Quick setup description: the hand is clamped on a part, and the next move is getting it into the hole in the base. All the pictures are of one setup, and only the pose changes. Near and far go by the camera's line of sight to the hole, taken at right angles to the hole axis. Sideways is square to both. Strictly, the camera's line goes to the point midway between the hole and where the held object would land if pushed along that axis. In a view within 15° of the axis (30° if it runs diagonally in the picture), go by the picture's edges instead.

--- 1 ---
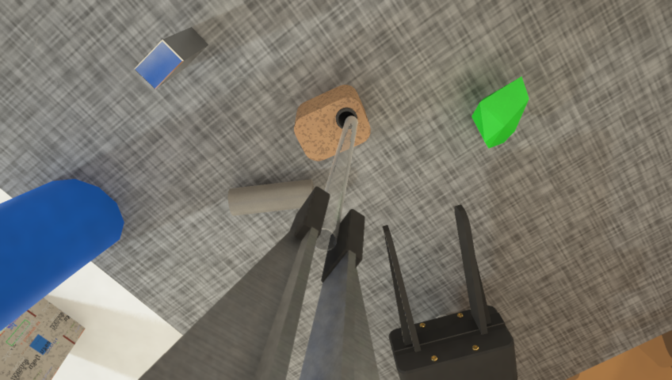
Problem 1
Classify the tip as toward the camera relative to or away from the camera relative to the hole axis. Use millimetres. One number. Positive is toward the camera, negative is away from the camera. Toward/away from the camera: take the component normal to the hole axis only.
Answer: 0
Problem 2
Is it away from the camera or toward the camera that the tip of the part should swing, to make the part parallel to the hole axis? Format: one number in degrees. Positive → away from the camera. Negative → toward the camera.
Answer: -5.1
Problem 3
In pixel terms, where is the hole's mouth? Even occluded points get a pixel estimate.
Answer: [346, 119]

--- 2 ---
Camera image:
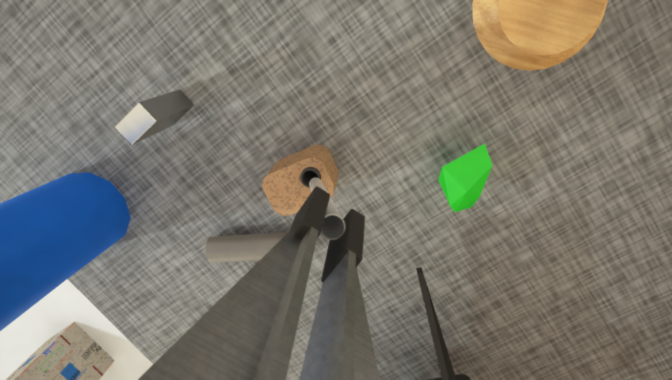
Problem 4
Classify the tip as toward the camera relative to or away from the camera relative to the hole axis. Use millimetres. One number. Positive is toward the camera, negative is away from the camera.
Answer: 3
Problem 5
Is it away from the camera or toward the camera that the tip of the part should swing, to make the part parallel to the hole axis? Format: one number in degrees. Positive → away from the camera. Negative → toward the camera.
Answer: -17.1
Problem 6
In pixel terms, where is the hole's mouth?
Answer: [310, 178]

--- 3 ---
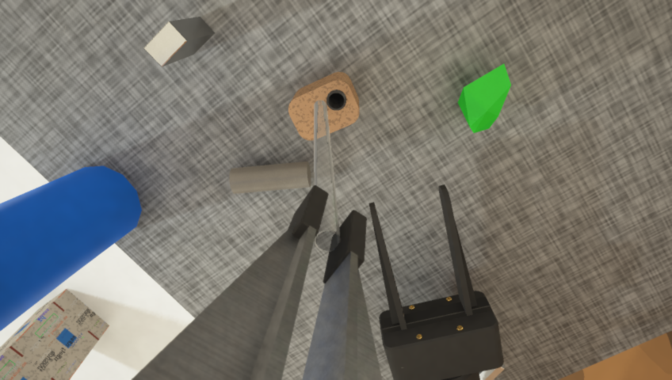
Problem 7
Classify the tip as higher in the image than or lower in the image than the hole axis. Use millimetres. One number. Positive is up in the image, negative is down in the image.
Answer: 4
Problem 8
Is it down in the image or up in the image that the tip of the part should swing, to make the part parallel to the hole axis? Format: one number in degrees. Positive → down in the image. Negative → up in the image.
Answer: 2.4
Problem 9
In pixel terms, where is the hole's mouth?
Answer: [336, 100]

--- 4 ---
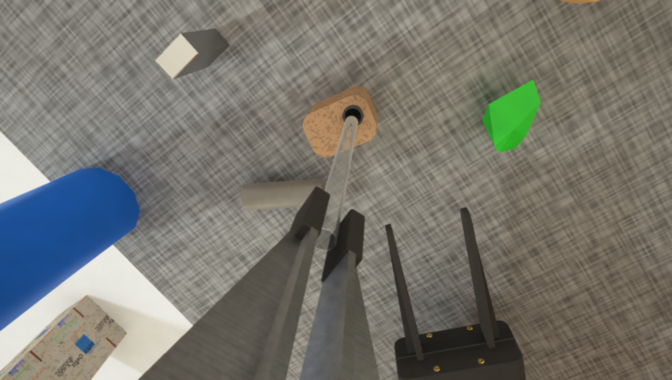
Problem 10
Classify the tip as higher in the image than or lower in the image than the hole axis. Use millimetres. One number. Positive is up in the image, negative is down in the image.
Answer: 0
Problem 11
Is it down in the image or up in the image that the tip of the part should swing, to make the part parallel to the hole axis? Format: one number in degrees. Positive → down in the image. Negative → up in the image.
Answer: 0.0
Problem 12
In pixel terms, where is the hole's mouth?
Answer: [352, 116]
